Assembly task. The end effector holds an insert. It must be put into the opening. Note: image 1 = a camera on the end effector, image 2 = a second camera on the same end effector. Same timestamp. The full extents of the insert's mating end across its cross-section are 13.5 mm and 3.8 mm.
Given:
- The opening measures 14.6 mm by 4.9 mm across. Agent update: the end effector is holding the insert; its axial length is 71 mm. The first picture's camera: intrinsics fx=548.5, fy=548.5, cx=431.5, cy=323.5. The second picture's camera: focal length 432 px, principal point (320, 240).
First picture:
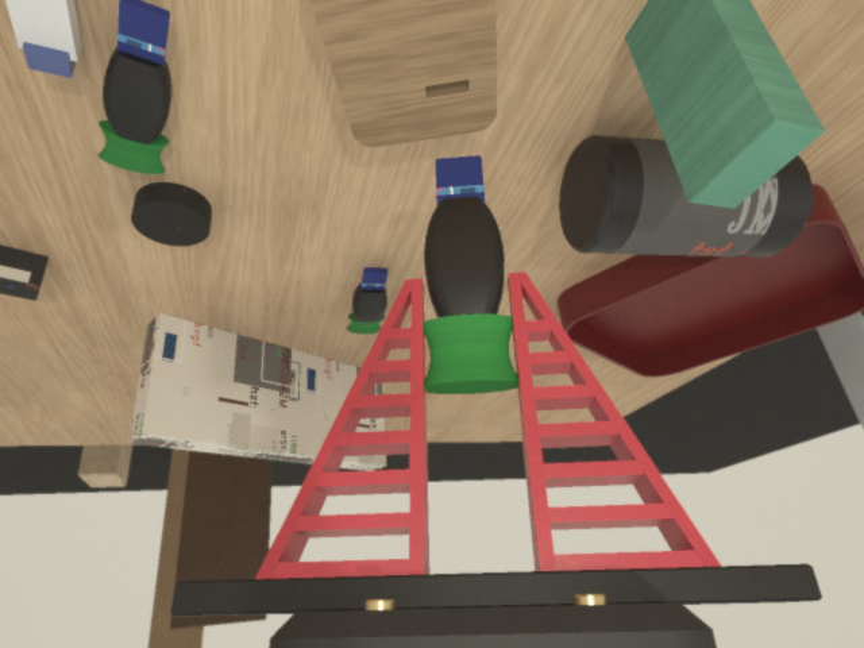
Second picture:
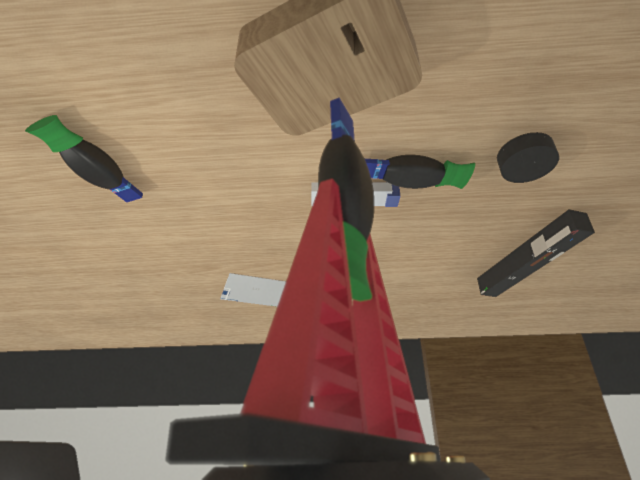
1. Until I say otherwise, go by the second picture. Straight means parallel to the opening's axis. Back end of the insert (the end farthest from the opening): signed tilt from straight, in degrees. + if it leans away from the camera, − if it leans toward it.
4°
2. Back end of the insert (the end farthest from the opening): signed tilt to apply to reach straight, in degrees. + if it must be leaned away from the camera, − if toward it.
-4°
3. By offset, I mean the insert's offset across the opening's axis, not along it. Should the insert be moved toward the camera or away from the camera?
toward the camera
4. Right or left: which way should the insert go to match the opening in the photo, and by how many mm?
Right, 6 mm
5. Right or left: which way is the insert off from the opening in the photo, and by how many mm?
Left, 6 mm
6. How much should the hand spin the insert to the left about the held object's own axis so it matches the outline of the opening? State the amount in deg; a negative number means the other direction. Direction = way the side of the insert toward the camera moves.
2
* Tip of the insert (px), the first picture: (458, 161)
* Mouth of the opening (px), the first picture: (447, 89)
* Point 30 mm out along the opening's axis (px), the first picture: (457, 155)
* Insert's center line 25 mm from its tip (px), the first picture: (462, 229)
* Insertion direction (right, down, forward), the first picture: [-0.09, -0.89, 0.46]
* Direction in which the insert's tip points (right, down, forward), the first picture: [-0.02, -0.88, 0.47]
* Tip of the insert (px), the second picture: (341, 110)
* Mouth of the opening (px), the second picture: (353, 39)
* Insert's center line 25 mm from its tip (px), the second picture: (345, 164)
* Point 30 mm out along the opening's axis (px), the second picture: (357, 87)
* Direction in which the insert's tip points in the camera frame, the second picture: [-0.02, -0.88, 0.47]
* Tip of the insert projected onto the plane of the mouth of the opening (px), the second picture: (338, 47)
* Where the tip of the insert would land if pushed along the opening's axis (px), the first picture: (444, 72)
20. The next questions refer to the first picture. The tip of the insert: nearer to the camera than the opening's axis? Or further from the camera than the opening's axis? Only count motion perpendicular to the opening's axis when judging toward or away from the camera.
Nearer
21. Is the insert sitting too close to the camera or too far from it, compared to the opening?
Too close
